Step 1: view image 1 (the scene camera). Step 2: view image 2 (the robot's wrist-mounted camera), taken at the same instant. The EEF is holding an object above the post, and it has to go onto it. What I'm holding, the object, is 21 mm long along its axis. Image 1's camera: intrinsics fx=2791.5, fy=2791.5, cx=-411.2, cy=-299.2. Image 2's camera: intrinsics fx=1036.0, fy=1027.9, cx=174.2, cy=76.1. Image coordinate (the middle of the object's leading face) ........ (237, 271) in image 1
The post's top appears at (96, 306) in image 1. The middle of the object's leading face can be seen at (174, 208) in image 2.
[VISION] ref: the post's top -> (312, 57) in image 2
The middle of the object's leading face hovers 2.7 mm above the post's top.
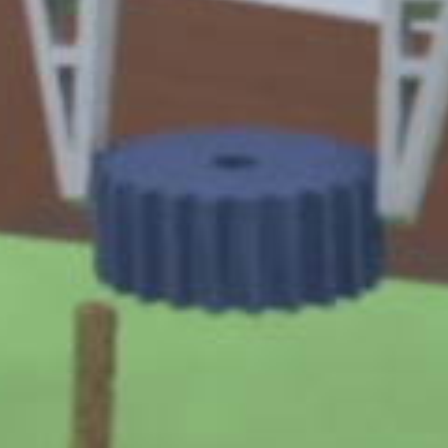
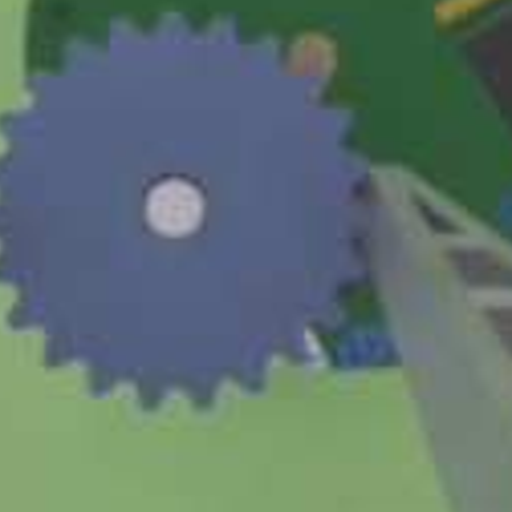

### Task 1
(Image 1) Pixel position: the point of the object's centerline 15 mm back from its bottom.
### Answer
(234, 191)

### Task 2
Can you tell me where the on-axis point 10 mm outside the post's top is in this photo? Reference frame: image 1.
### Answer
(98, 252)

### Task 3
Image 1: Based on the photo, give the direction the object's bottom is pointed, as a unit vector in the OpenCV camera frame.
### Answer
[0.05, 0.99, 0.09]

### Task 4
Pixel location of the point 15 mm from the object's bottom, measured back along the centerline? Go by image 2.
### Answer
(174, 206)

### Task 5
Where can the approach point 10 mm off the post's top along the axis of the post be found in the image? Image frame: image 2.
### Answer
(315, 46)

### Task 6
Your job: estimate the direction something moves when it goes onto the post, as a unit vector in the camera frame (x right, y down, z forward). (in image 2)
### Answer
[0.08, 0.14, 0.99]

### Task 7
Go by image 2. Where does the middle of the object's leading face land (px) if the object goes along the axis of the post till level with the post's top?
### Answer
(175, 208)

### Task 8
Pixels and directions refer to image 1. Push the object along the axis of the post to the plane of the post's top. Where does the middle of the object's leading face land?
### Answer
(237, 285)

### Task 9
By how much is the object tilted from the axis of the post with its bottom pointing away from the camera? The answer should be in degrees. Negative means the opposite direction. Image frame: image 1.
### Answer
-1

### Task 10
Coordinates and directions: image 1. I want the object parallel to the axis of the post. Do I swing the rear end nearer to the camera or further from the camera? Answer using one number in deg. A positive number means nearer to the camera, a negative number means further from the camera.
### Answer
+1

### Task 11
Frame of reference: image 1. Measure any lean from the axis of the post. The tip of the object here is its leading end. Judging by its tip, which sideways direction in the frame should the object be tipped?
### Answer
Left

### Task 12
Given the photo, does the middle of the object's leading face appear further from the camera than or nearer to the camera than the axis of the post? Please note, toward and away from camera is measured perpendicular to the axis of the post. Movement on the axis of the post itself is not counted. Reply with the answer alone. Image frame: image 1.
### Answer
Further

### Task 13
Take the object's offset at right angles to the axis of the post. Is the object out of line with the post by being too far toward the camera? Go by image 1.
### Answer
No

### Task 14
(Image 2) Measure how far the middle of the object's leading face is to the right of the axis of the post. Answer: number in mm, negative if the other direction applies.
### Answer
-20.9

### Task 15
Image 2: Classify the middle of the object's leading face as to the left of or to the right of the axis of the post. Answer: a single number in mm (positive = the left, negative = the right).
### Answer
+20.9
